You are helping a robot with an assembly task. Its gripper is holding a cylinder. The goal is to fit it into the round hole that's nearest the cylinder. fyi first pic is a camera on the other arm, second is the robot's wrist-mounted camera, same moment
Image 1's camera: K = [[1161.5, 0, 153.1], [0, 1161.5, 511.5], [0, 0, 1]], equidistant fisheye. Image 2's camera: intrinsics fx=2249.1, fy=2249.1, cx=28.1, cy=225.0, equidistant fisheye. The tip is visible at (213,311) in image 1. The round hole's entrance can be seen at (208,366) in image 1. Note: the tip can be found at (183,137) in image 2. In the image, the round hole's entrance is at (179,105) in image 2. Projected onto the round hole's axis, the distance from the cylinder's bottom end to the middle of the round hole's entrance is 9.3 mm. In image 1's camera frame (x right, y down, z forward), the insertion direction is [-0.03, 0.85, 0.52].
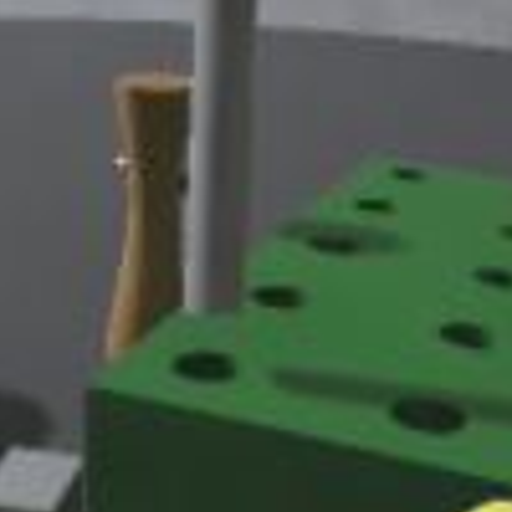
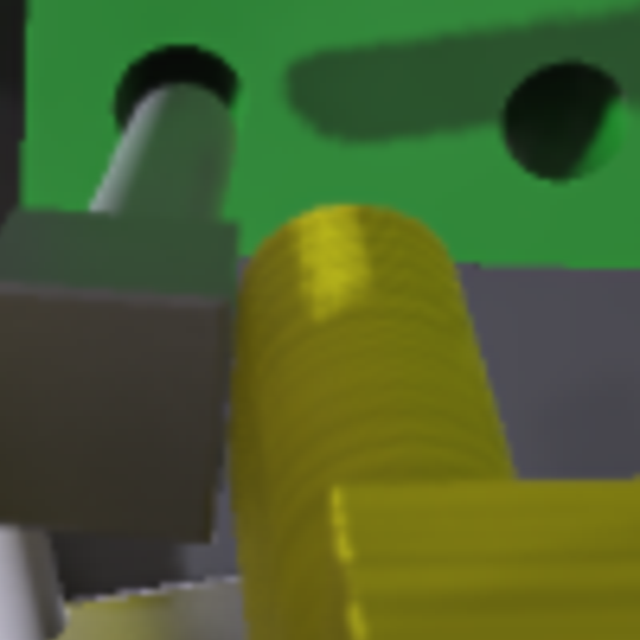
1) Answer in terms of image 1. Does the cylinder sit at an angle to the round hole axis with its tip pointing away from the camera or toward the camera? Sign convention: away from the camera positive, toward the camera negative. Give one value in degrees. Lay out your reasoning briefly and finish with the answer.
If it were straight, the cylinder would be seen about 69° from end-on
It's seen about 84° from end-on
Its back end leans 84 - 69 = 15° away from the camera, so its tip points toward the camera
=> -15
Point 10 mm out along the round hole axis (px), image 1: (211,309)
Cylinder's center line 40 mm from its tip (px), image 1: (224,60)
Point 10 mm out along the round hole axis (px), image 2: (182,150)
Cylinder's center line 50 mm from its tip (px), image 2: (140,266)
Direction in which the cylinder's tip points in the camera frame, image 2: [0.12, -0.21, 0.97]
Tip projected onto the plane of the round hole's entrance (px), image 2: (180,96)
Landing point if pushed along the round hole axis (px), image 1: (210,364)

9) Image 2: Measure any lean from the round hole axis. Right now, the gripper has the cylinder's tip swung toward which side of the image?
Right

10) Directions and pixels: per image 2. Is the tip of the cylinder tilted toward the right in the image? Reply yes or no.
yes
